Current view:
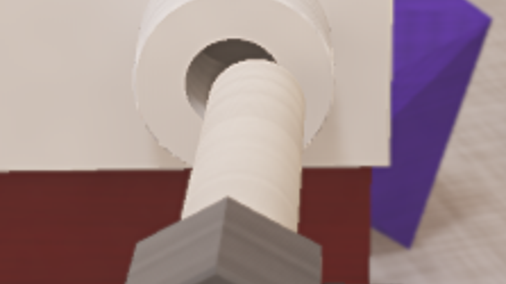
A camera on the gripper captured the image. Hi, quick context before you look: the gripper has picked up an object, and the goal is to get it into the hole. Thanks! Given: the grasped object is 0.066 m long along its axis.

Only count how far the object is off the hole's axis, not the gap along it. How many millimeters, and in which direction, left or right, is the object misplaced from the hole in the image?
2.9 mm, right
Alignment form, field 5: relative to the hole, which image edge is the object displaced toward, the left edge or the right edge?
Right edge
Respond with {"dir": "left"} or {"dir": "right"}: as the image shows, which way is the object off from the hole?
{"dir": "right"}
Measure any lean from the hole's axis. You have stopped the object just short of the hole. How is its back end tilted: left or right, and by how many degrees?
Left, 3°
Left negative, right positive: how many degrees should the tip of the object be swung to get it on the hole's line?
-3°
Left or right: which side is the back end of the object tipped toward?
Left
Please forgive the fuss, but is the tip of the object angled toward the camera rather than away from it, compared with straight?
No
